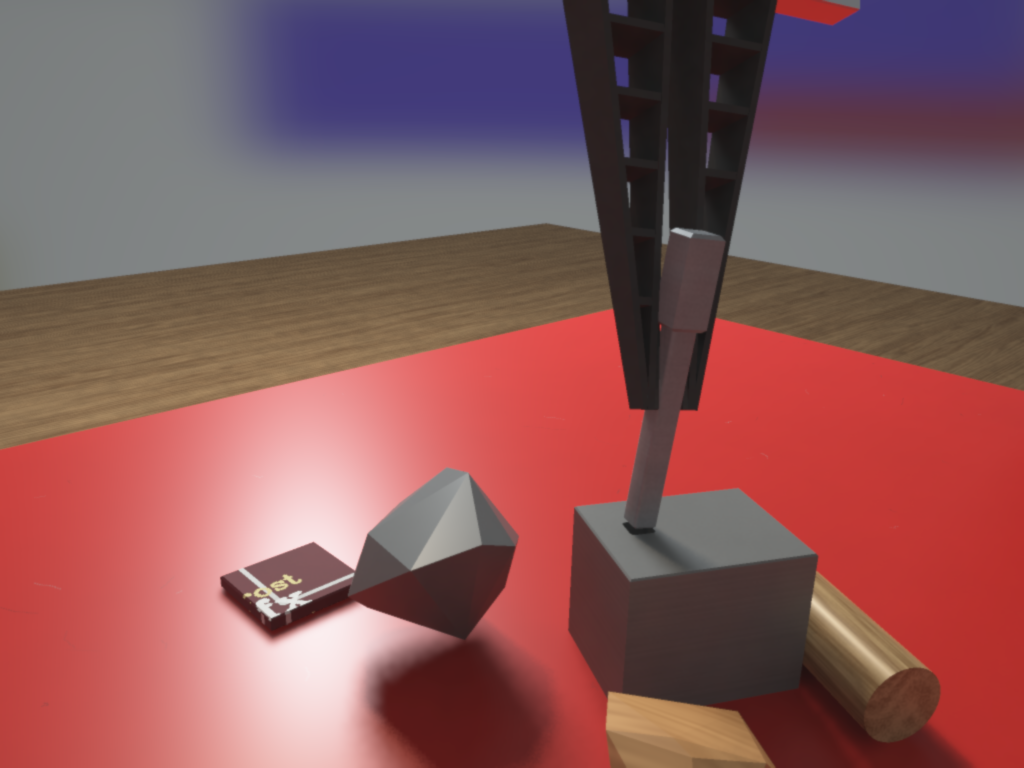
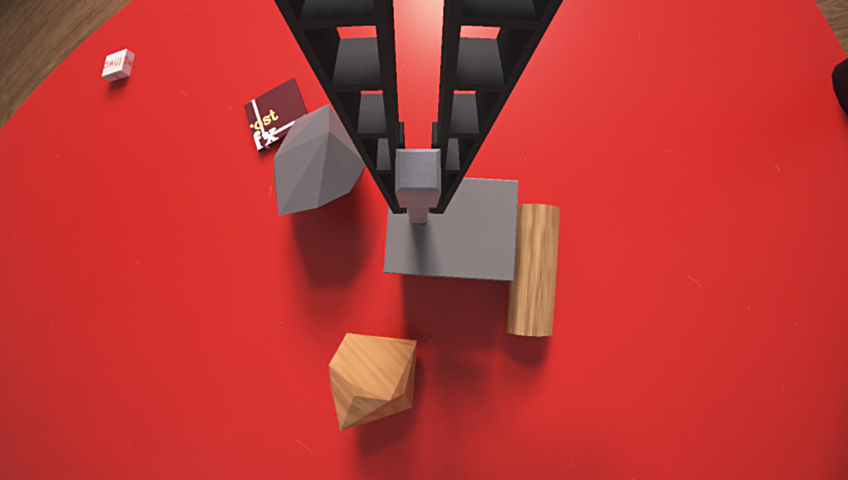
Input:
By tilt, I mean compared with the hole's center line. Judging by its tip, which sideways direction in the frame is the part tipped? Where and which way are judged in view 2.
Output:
Left
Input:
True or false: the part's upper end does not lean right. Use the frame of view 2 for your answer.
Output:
false
